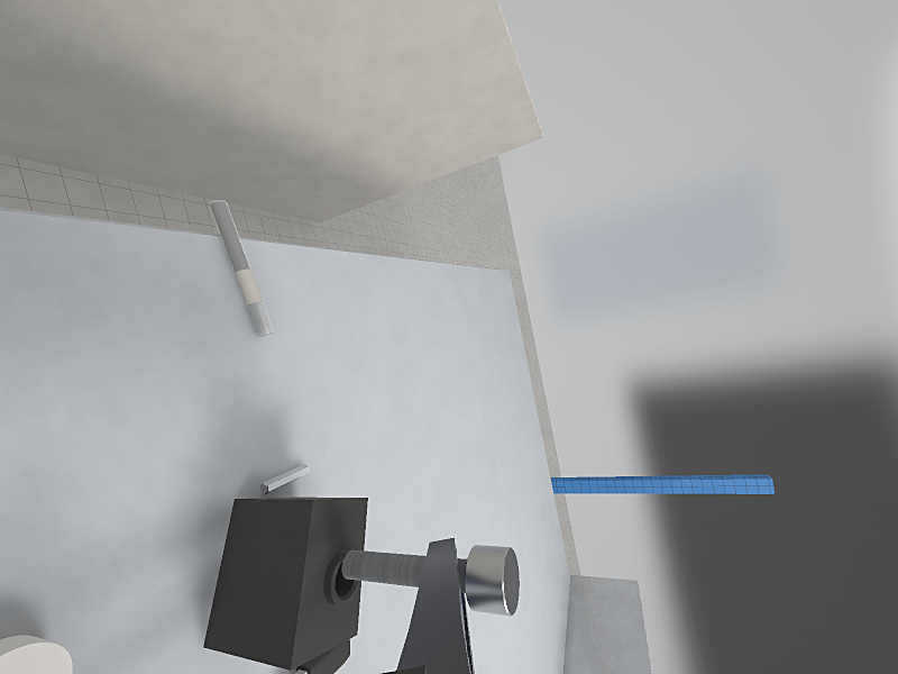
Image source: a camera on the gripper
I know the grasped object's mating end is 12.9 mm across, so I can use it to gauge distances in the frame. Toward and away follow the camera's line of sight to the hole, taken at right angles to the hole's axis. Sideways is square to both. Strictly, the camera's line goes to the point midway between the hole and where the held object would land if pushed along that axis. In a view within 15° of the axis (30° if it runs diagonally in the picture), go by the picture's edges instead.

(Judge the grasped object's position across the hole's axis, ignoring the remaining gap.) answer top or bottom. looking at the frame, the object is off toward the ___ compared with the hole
top
